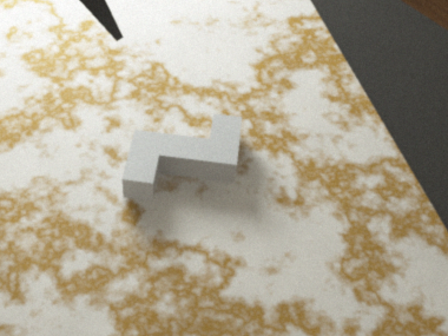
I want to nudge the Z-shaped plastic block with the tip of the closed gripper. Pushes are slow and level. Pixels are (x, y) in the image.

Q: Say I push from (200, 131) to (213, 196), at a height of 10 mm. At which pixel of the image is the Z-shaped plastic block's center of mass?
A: (184, 156)

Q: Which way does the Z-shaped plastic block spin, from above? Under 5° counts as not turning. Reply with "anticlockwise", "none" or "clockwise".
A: clockwise
